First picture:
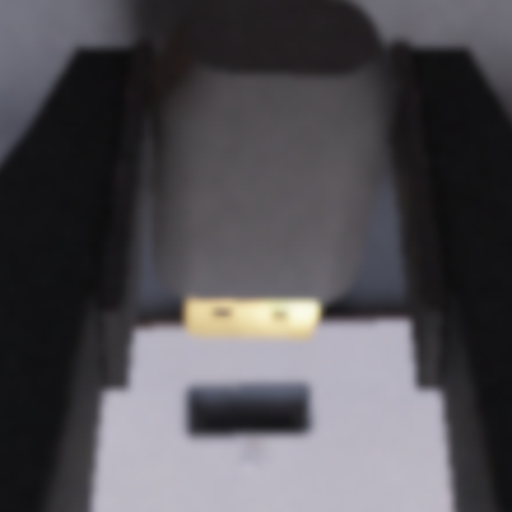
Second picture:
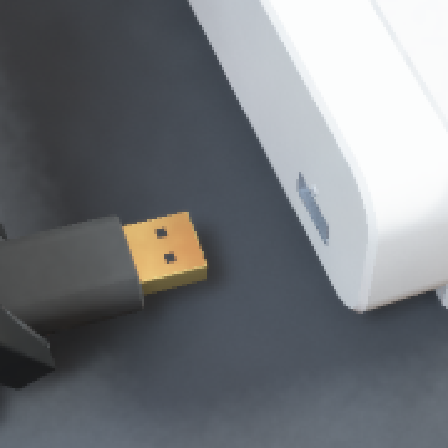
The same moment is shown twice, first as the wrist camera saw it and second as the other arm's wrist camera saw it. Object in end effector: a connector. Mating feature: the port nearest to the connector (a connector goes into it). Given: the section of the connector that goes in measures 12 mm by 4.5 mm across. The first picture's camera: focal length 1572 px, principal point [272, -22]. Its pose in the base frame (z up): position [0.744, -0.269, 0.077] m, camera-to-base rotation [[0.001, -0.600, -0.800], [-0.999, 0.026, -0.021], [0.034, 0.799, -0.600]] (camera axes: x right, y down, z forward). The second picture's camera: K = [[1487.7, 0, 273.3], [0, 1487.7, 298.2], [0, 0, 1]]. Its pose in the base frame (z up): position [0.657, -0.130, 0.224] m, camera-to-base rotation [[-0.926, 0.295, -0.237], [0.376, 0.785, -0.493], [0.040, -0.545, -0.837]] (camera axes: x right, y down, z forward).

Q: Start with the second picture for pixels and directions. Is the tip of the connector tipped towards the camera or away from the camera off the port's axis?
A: towards
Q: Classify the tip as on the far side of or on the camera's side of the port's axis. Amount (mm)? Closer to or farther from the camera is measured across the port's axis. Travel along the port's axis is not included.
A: far side, 0.7 mm
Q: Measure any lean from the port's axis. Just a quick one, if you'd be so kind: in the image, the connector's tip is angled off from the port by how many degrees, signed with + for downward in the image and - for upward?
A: +3.0°
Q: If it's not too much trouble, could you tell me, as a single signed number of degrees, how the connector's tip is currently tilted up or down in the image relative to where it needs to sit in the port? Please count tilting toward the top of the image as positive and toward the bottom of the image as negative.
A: -3.0°
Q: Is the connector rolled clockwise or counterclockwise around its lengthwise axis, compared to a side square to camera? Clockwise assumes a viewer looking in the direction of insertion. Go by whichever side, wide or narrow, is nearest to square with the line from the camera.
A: counterclockwise
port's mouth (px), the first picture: [248, 410]
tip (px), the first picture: [249, 316]
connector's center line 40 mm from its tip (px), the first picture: [275, 88]
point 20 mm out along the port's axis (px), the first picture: [246, 330]
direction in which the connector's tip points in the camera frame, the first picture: [-0.06, 0.60, 0.80]
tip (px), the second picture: [197, 244]
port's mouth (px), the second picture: [313, 208]
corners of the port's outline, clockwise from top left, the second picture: [300, 173], [328, 227], [326, 244], [298, 190]
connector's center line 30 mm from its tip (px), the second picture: [27, 287]
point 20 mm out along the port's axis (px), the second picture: [206, 241]
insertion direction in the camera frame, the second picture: [0.93, -0.29, 0.24]
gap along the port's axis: 21.7 mm
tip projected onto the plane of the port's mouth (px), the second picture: [312, 209]
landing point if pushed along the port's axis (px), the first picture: [251, 404]
